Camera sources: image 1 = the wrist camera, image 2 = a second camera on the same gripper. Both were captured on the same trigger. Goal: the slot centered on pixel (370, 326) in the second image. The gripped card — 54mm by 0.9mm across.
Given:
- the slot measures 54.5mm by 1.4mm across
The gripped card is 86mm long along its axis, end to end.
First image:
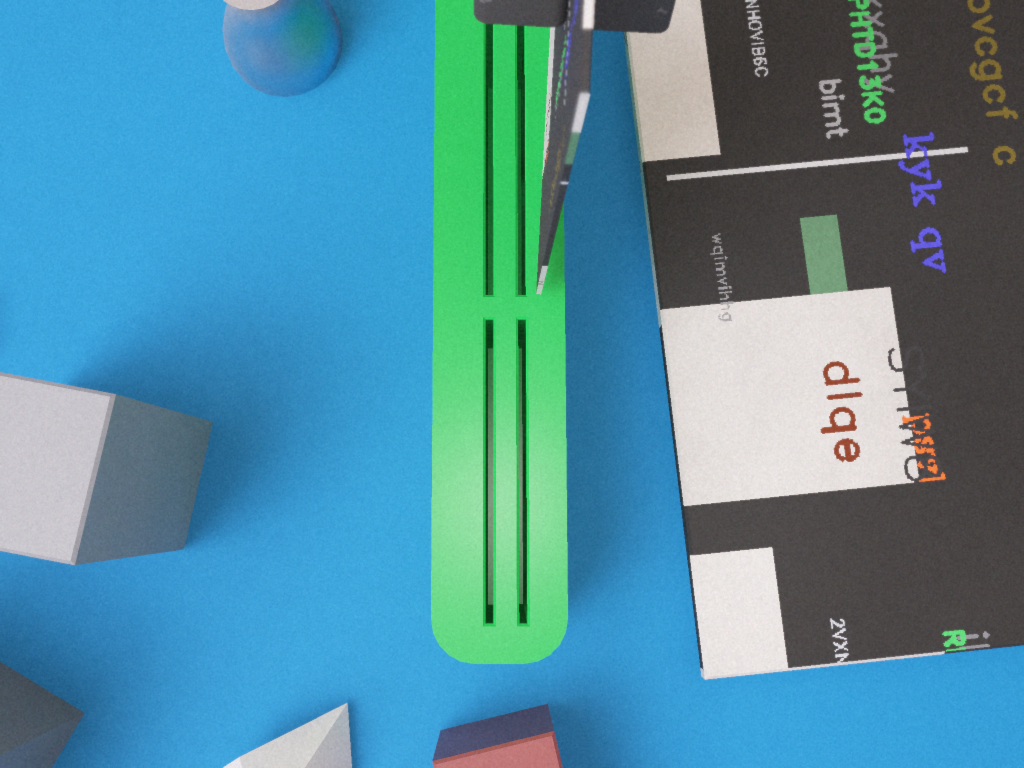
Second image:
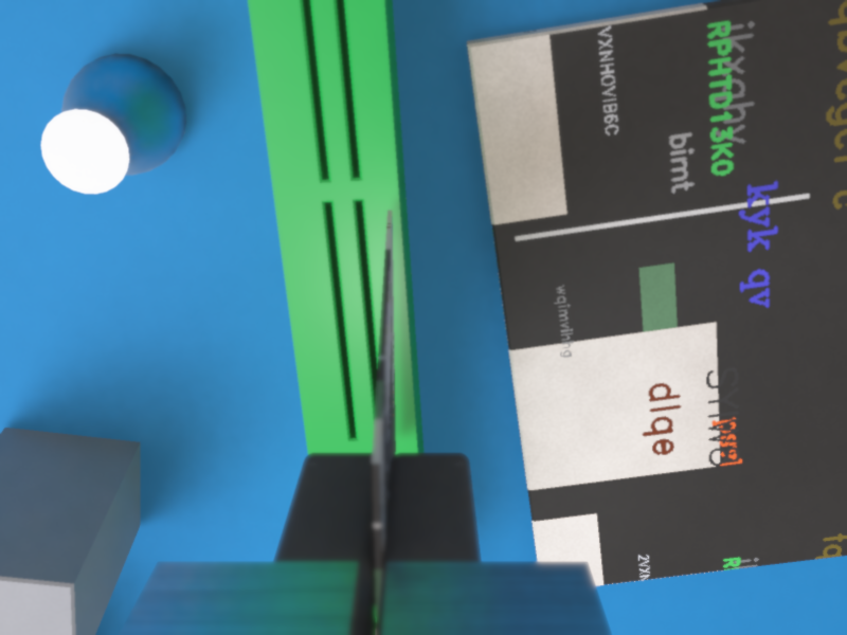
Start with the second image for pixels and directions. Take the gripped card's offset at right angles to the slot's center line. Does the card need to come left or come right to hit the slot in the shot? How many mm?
Left, 5 mm

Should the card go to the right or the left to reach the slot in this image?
The left

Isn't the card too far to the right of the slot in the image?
Yes

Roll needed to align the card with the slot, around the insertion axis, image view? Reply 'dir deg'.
ccw 3
